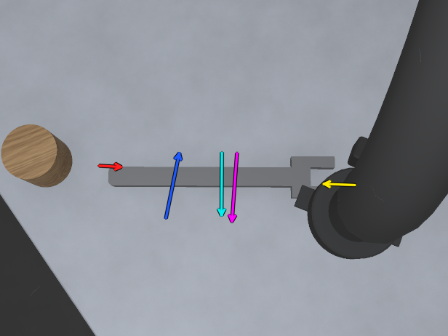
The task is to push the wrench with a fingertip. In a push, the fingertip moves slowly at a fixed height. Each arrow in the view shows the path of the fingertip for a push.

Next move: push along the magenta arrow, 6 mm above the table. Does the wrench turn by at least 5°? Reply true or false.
true
